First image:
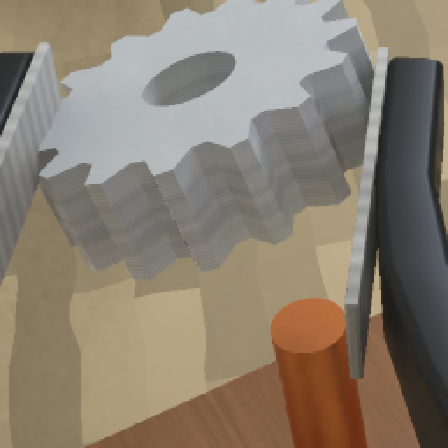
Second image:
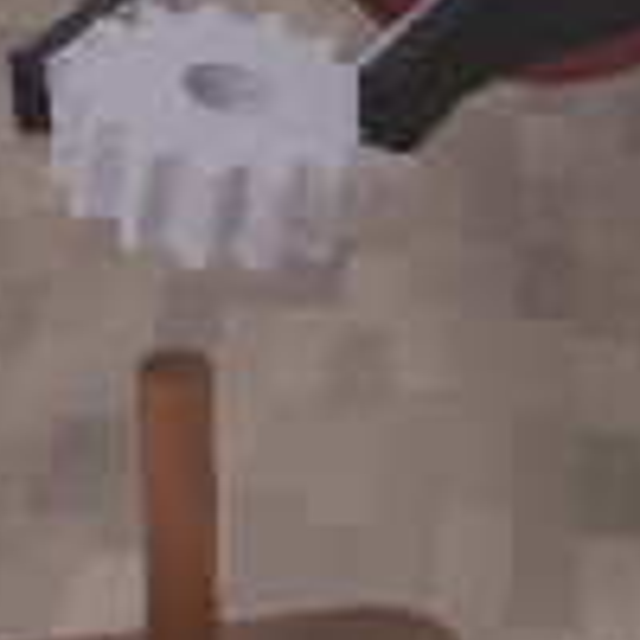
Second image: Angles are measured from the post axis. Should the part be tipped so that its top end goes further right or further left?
left
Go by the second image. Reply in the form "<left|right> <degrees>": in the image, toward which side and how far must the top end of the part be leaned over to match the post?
left 10.0
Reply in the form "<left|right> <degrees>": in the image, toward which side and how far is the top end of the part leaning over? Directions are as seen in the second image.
right 10.0
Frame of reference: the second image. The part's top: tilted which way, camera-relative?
Toward the camera.
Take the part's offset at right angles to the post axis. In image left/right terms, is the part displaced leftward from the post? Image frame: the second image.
No
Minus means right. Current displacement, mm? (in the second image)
-4 mm
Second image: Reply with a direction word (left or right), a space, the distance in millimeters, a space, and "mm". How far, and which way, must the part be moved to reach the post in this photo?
left 4 mm
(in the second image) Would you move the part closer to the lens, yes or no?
No
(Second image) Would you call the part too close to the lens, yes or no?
Yes
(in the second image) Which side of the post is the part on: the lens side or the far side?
the lens side
